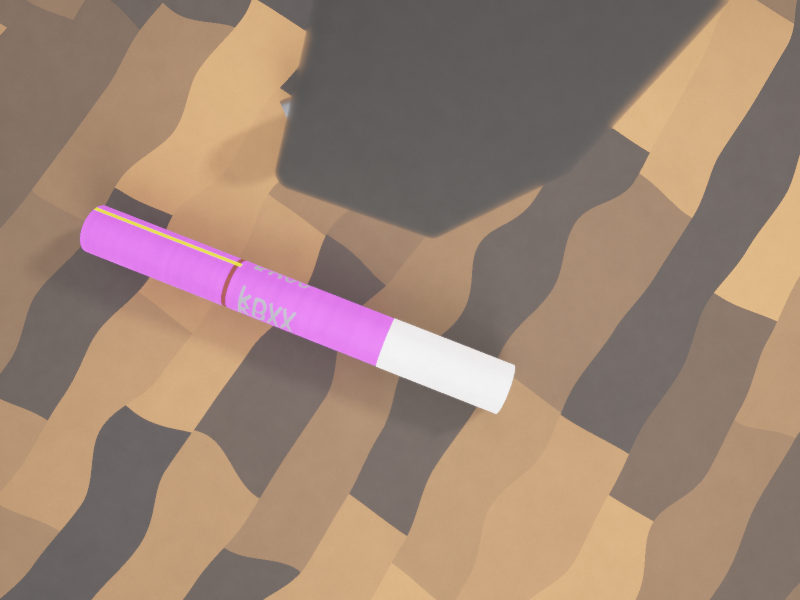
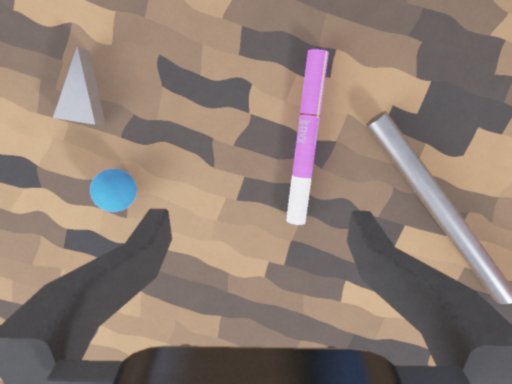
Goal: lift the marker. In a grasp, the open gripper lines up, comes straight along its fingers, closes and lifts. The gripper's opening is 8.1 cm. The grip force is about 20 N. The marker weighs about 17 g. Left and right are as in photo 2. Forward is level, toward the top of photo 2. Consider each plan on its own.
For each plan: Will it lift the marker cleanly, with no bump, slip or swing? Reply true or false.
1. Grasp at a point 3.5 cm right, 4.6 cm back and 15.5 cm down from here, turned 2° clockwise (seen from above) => false
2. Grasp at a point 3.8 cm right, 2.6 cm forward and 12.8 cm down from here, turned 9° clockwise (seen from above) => false
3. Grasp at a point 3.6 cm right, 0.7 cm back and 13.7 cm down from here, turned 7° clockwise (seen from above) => true
